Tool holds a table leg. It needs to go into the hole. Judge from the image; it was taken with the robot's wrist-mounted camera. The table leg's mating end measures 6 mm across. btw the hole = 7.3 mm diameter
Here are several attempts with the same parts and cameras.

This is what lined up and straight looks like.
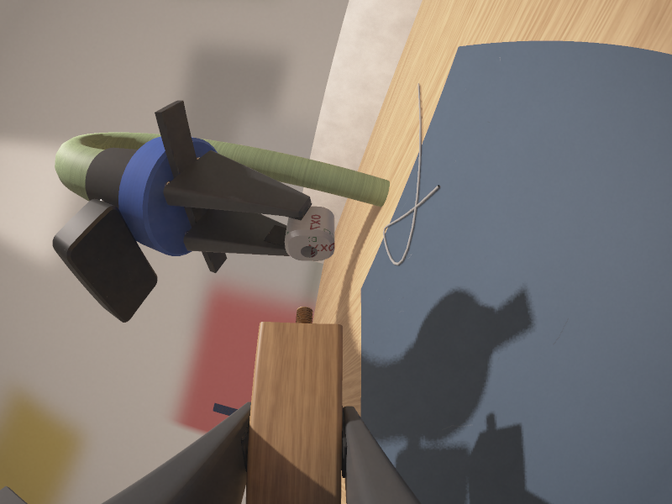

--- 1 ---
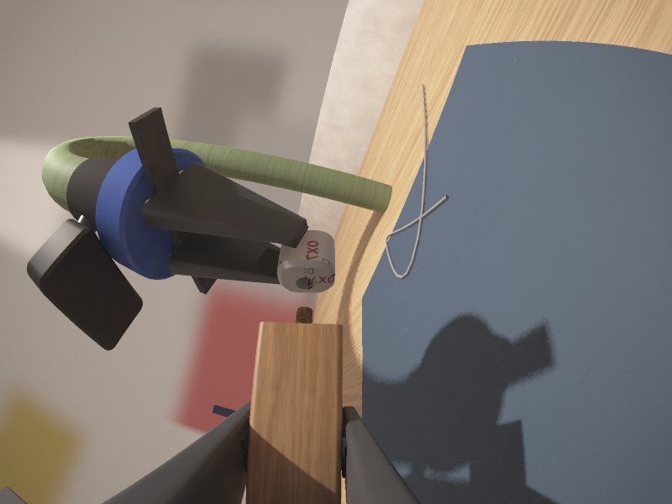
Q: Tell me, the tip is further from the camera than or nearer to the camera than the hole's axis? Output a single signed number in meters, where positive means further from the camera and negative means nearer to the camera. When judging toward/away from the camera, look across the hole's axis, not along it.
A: 0.004
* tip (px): [304, 310]
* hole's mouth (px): [305, 283]
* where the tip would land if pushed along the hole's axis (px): [306, 290]
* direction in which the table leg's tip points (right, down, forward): [-0.01, -0.73, 0.68]
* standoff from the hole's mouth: 0.009 m

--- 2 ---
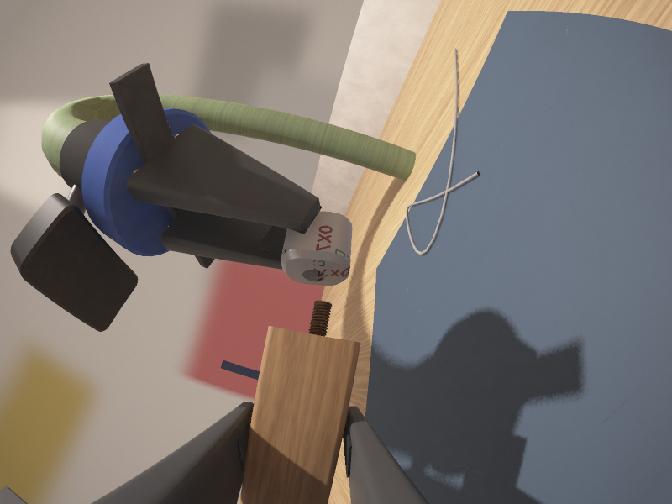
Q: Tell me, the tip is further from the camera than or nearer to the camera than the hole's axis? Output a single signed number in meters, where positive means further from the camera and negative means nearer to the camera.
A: 0.007
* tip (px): [323, 302]
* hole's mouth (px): [314, 275]
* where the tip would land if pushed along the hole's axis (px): [325, 287]
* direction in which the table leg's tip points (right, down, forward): [0.17, -0.90, 0.41]
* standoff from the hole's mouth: 0.006 m

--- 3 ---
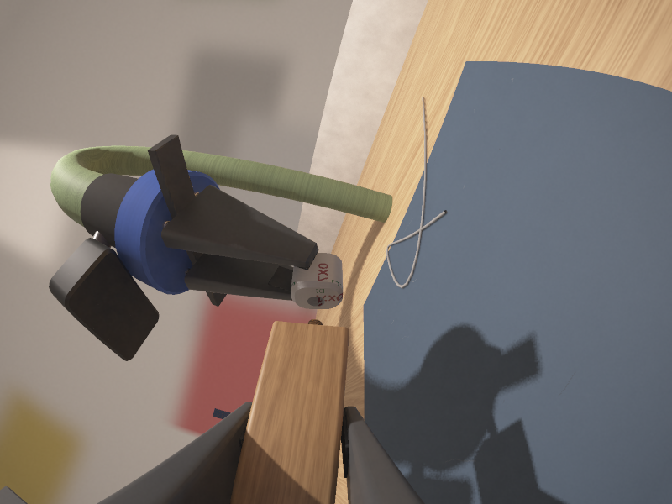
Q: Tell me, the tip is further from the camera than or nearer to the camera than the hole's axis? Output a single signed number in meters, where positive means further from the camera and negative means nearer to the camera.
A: 0.000
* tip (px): [315, 324]
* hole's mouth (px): [316, 301]
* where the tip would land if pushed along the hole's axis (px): [316, 301]
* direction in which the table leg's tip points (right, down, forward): [0.06, -0.53, 0.84]
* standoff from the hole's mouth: 0.010 m
